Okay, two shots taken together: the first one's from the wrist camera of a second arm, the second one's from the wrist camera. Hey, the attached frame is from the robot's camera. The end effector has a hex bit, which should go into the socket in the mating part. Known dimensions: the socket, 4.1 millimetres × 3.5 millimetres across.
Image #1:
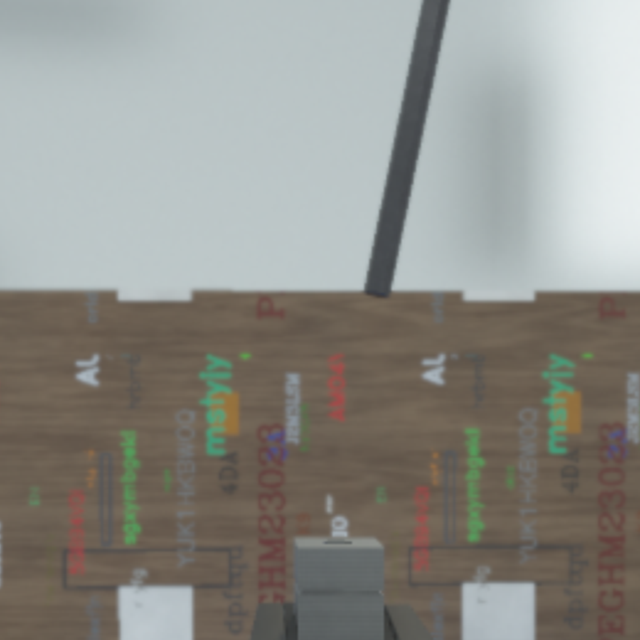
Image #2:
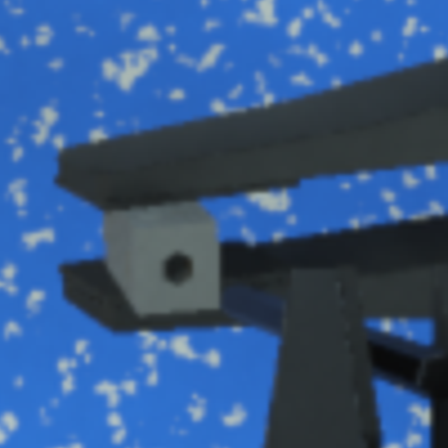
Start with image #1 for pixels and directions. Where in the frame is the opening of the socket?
(337, 542)

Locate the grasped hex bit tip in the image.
(376, 295)

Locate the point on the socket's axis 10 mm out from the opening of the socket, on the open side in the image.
(337, 459)

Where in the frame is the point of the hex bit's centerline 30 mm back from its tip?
(427, 43)

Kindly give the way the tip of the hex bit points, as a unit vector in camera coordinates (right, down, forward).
[-0.19, 0.98, 0.04]

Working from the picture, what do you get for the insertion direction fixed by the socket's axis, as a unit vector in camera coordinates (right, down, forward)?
[0.00, 1.00, 0.05]

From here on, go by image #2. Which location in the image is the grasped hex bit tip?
(235, 301)

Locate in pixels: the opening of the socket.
(178, 268)

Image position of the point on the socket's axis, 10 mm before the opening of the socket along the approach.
(196, 292)

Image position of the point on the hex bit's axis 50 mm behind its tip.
(382, 355)

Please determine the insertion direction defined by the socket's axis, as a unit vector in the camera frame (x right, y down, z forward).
[-0.20, -0.14, 0.97]

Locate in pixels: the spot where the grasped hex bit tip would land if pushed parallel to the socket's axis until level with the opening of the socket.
(175, 229)

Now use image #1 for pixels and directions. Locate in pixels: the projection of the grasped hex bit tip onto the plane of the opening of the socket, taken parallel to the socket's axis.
(375, 542)

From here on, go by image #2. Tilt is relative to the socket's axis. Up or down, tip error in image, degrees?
Down 11°

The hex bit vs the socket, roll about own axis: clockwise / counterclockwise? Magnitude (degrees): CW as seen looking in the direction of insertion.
Can't tell exactly from this view: somewhere between 27° clockwise and 10° counterclockwise. A closer look or another angle would help.

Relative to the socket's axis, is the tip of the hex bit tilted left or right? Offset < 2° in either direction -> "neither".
neither

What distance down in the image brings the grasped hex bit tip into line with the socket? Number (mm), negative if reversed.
4.5

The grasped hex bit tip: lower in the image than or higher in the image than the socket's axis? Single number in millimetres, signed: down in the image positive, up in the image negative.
-4.5
